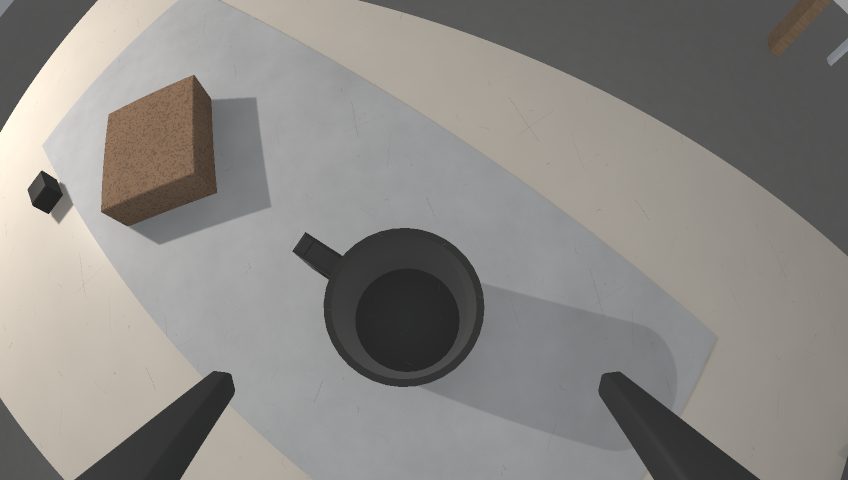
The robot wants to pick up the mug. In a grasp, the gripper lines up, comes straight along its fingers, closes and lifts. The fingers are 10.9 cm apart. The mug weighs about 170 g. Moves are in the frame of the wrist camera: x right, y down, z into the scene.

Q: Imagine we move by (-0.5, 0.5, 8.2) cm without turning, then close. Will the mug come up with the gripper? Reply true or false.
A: true
